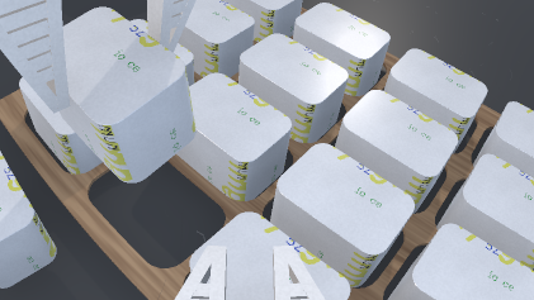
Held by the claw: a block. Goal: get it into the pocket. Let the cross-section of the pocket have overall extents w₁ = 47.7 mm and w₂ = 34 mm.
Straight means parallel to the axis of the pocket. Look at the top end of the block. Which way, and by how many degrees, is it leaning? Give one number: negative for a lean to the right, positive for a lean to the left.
+5.4°

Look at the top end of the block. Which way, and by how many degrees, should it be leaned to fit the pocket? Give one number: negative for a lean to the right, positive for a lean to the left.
-5.4°

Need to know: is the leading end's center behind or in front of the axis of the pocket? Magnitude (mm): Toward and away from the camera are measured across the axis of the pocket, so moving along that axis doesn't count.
behind, 7.3 mm

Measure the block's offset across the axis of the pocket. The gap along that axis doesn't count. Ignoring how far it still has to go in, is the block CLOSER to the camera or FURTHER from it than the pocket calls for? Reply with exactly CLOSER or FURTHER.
FURTHER

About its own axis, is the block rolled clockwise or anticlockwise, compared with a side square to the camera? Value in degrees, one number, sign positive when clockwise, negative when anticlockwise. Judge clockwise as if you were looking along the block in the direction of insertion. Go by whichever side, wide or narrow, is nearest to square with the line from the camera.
-22.1

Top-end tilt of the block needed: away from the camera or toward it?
The top end needs tilting 3.3° away from the camera.

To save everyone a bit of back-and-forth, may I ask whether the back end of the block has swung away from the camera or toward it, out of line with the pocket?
Toward
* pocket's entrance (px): (154, 203)
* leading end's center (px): (124, 120)
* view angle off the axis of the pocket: 32.5°
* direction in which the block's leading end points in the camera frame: [0.01, 0.74, 0.67]
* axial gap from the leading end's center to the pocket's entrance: 37.7 mm
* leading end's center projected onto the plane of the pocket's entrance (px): (139, 189)
